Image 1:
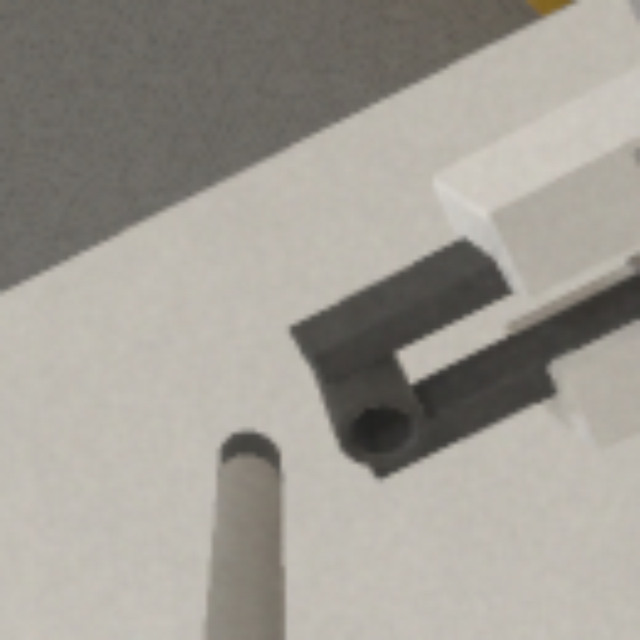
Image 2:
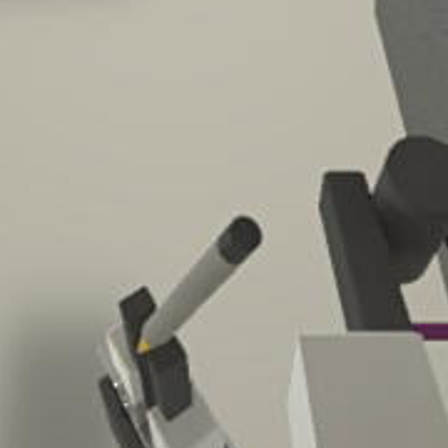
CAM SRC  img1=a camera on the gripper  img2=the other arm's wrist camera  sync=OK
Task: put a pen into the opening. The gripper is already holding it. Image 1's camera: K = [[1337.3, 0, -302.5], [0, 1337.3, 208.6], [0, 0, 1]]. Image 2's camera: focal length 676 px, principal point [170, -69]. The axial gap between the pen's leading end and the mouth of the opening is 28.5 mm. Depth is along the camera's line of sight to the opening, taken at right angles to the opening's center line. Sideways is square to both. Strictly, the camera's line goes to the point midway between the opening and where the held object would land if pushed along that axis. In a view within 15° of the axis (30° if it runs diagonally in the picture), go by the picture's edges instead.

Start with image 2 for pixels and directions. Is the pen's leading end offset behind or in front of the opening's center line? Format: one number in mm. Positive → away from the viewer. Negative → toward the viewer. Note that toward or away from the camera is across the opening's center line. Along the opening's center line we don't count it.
+4.0

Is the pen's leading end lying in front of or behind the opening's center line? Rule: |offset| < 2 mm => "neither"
behind
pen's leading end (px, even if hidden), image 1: [250, 455]
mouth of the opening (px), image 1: [382, 433]
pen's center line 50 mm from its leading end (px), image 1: [245, 617]
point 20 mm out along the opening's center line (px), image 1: [412, 508]
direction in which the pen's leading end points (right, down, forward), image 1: [0.38, -0.22, 0.90]
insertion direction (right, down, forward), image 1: [0.20, -0.45, 0.87]
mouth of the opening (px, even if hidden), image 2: [391, 247]
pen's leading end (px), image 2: [247, 231]
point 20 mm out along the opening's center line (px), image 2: [372, 286]
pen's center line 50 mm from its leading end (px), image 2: [187, 298]
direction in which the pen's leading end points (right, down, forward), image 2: [0.29, -0.69, -0.66]
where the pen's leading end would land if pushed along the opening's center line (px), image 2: [257, 172]
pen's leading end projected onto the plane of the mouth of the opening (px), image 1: [224, 353]
